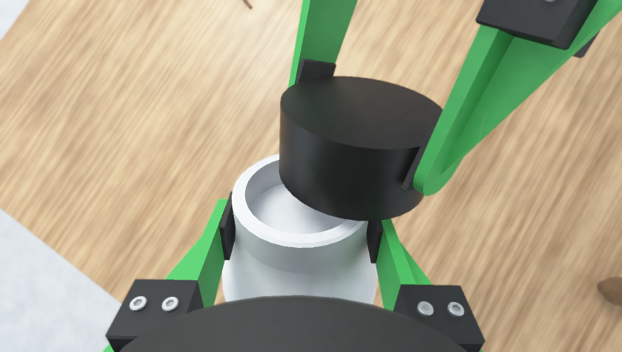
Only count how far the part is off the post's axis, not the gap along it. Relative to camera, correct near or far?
Near

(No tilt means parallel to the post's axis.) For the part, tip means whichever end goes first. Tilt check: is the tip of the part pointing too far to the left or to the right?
left

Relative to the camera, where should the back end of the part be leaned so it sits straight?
Toward the camera

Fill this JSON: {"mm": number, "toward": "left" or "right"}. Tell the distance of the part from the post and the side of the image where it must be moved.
{"mm": 18.2, "toward": "left"}

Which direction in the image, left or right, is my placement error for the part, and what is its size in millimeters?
Right, 18.2 mm
